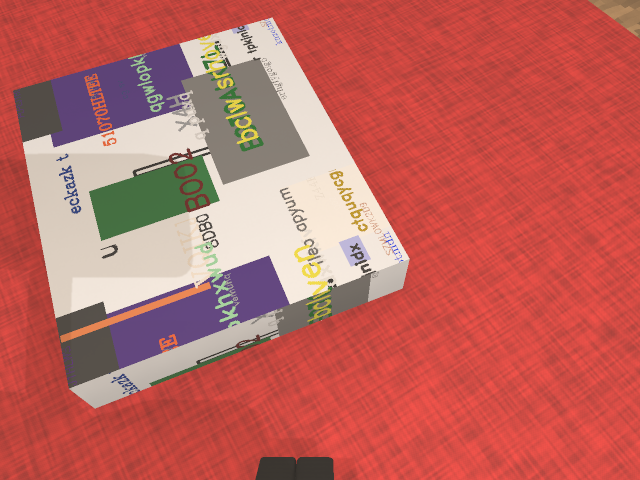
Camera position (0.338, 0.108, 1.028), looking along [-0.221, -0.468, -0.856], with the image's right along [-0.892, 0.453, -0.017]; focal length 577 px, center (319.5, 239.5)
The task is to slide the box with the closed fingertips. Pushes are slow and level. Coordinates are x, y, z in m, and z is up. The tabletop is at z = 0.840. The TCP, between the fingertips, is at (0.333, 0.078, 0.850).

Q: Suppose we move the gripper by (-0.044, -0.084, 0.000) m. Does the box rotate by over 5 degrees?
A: Yes

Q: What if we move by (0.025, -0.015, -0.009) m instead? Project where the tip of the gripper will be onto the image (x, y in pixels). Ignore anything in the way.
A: (202, 467)
